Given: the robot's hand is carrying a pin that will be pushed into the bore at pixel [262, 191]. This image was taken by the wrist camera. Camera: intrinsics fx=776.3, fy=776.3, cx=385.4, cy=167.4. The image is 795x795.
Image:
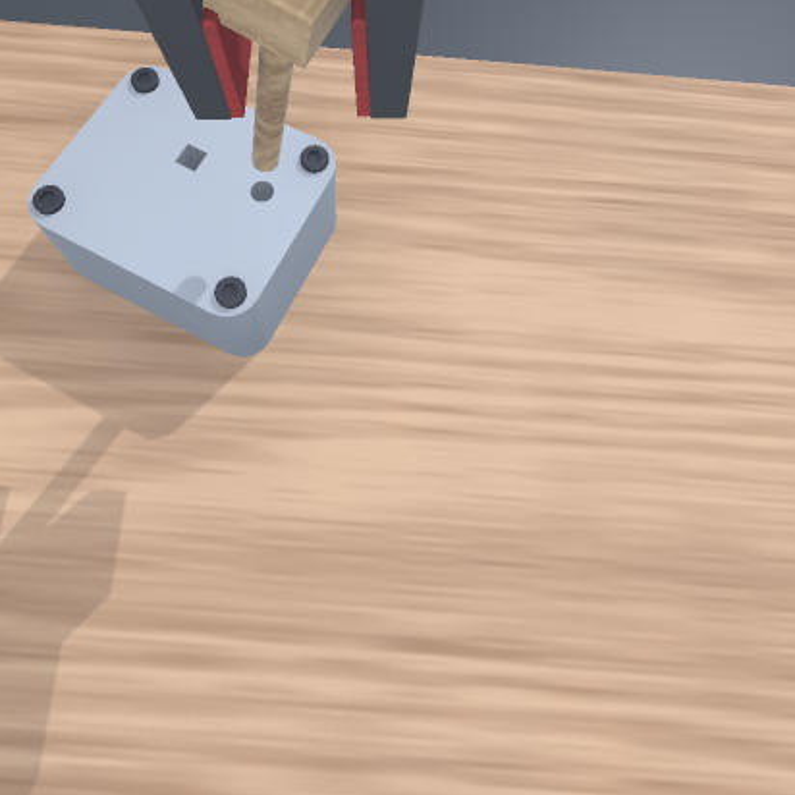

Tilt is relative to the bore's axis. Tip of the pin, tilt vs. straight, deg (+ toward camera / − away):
-8°
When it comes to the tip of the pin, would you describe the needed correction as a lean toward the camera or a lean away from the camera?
Toward
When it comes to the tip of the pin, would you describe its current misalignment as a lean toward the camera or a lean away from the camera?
Away
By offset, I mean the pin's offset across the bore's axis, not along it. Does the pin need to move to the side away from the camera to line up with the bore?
Yes
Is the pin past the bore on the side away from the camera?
No
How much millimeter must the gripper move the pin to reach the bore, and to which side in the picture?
1.8 mm to the left
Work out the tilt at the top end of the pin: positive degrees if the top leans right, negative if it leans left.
+6°
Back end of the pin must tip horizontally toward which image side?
Left
